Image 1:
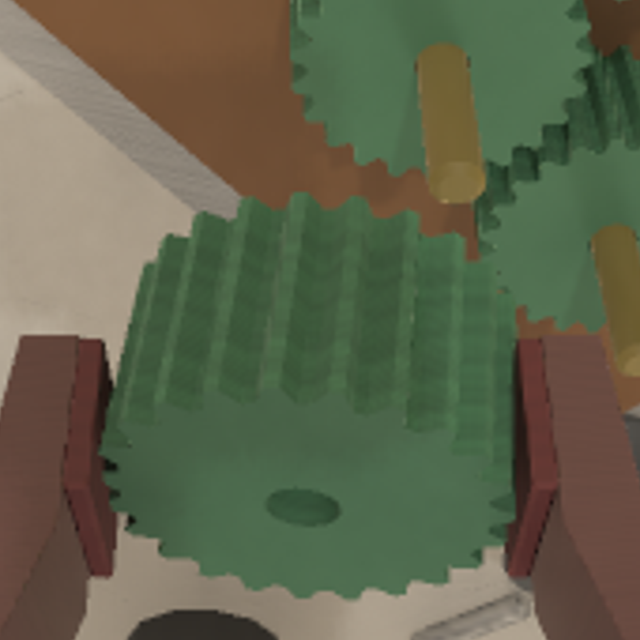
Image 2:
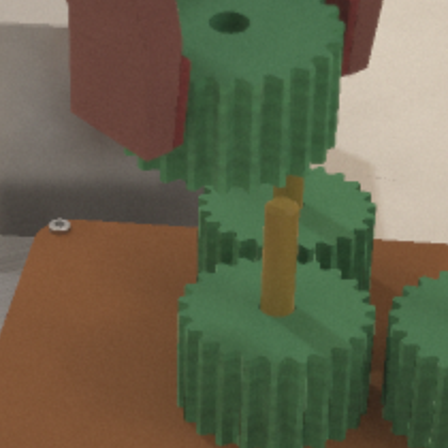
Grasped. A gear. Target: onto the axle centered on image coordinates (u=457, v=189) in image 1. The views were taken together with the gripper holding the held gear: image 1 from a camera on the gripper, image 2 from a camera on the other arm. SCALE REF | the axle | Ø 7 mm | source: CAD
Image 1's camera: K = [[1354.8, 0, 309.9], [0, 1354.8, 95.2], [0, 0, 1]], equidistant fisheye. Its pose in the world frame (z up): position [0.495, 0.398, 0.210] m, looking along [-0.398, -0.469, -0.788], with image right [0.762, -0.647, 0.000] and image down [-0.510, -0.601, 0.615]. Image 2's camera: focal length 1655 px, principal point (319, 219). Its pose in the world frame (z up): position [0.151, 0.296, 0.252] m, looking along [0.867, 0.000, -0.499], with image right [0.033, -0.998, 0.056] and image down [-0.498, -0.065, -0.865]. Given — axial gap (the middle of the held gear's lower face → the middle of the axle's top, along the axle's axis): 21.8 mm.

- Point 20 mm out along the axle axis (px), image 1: (472, 311)
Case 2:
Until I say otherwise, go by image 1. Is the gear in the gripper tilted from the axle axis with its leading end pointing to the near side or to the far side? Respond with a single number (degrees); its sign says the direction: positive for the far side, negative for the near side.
-5
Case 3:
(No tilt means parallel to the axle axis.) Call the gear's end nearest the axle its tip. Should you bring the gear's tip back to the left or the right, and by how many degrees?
The left, 7°
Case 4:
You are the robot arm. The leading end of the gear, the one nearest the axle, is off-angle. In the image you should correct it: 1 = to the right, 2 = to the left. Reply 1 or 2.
2
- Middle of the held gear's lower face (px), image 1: (326, 322)
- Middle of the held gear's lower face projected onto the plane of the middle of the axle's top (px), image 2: (224, 229)
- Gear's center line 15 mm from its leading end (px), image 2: (228, 60)
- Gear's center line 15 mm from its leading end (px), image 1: (311, 439)
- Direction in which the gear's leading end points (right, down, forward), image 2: [-0.05, 0.79, 0.61]
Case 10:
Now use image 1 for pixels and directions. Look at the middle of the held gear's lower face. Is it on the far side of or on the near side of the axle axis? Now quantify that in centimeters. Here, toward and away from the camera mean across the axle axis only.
0.19 cm to the near side
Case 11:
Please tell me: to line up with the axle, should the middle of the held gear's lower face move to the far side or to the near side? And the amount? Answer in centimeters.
0.19 cm to the far side
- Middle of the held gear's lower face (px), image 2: (227, 128)
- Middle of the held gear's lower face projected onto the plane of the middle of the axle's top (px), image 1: (324, 187)
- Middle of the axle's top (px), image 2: (282, 202)
